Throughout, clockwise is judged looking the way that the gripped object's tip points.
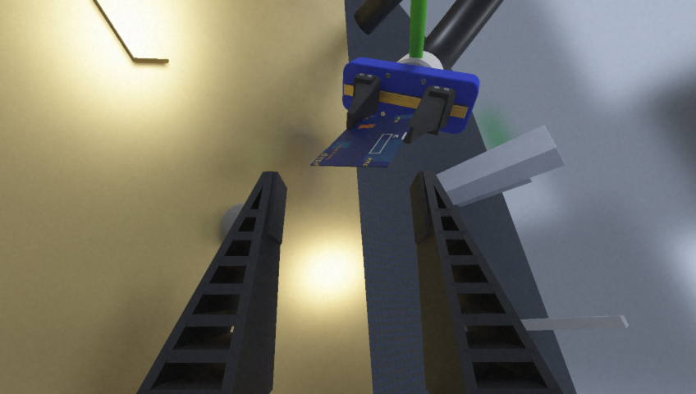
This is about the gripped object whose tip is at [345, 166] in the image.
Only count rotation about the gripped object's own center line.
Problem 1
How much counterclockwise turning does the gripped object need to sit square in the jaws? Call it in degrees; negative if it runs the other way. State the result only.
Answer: 16
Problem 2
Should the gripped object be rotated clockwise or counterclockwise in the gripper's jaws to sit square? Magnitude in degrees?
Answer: counterclockwise, 16 degrees
